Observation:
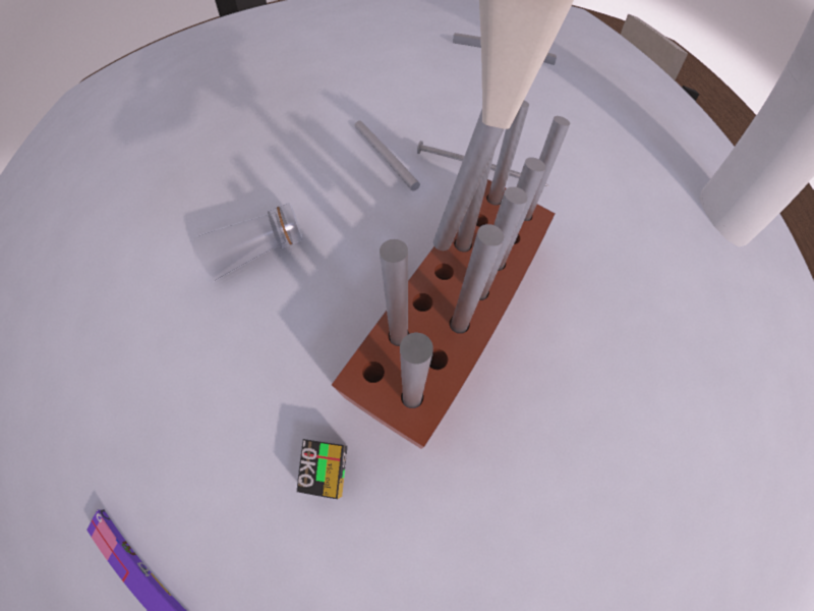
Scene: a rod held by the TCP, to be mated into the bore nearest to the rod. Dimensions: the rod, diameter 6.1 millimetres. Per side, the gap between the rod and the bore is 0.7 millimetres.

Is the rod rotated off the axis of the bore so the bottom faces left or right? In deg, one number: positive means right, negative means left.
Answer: -8

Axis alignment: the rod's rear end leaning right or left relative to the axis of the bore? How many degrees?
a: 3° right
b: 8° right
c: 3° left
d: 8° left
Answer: b

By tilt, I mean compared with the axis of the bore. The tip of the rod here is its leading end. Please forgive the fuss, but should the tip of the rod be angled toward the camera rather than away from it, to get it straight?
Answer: Yes
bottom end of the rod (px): (441, 242)
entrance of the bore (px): (444, 271)
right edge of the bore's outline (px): (453, 273)
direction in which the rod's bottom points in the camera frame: [-0.12, 0.35, 0.93]
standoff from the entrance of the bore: 17.8 mm
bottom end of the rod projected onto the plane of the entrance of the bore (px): (437, 270)
